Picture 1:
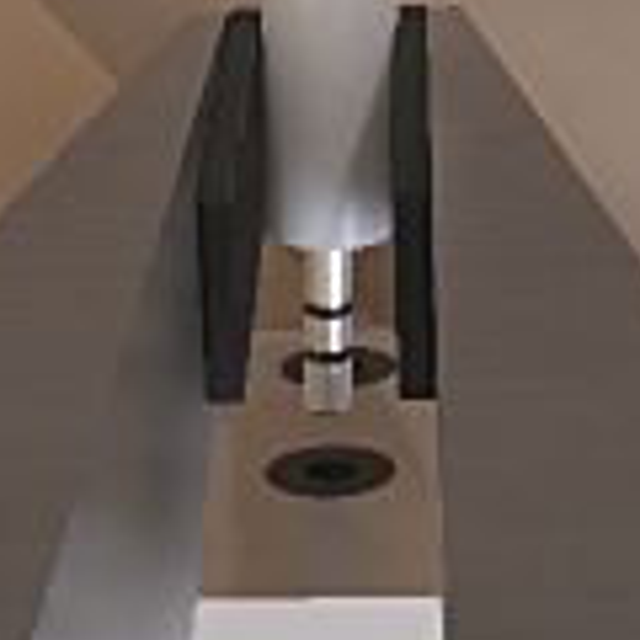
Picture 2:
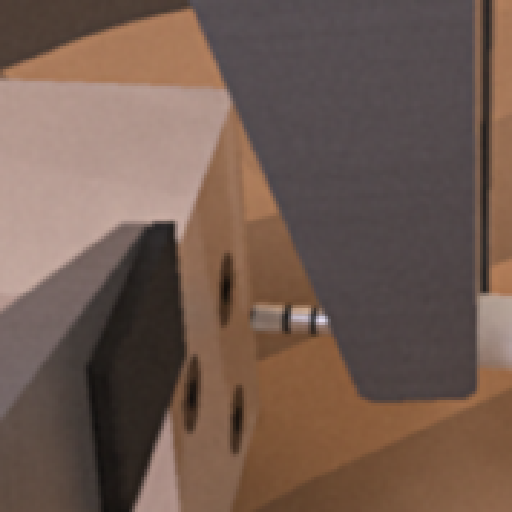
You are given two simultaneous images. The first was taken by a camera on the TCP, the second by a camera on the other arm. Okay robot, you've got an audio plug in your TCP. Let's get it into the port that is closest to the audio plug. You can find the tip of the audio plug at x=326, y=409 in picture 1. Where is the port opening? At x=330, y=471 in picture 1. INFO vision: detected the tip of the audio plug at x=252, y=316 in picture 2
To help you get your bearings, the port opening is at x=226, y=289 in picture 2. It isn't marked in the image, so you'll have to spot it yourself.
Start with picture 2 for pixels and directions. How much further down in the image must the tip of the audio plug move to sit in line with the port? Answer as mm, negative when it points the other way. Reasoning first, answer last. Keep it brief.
Tip at x=252, y=316, port at x=226, y=289
Gap along the axis ≈ 3.1 mm
Pushed straight in, it lands at x=228, y=315
Its miss has a component of 25.7 px down in the image
Scale that way ≈ 7.86 px/mm
Offset = 25.7 / 7.86 = 3.3 mm
Answer: -3.3

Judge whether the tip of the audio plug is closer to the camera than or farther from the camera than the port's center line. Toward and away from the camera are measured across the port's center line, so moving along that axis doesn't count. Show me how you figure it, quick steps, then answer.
Picture 2: tip at x=252, y=316, port at x=226, y=289
Picture 1: tip at x=326, y=409, port at x=330, y=471
Let g be the gap along the axis, d the offset away from picture 2's camera, and s the offset downward in picture 2
s ≈ 3.3 mm
In picture 2 it looks 3.5 mm out along the axis: 0.98 g + 0.19 d = 3.5
In picture 1 it looks -0.1 mm across the axis (right is positive): -0.78 d + 0.63 s = -0.1
Solving: g = 3.0 mm, d = 2.8 mm
Answer: Farther

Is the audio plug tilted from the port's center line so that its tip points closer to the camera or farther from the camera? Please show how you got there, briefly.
If it were straight, the audio plug would be seen about 80° from end-on
It's seen about 77° from end-on
Its rear end leans 80 - 77 = 3° closer to the camera, so its tip points farther from the camera
Answer: Farther
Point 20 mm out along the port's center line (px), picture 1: x=322, y=206
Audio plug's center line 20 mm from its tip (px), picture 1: x=328, y=148
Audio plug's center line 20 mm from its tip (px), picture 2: x=407, y=326
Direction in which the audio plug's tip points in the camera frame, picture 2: [-0.99, -0.06, 0.12]
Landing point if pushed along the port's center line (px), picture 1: x=328, y=448
